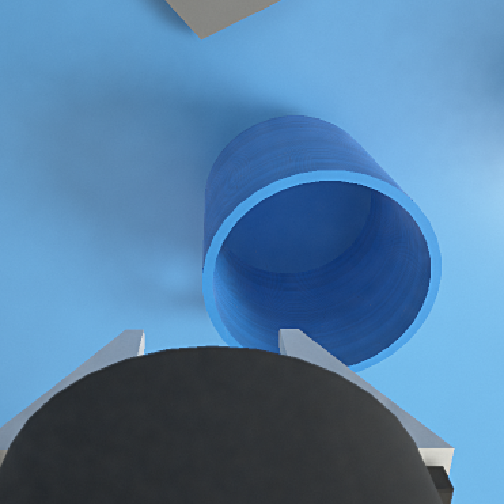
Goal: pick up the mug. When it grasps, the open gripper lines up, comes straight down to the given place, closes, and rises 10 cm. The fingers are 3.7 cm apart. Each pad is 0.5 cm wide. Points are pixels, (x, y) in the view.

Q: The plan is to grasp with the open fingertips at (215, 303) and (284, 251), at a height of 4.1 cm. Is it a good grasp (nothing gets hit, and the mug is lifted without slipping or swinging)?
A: Yes.
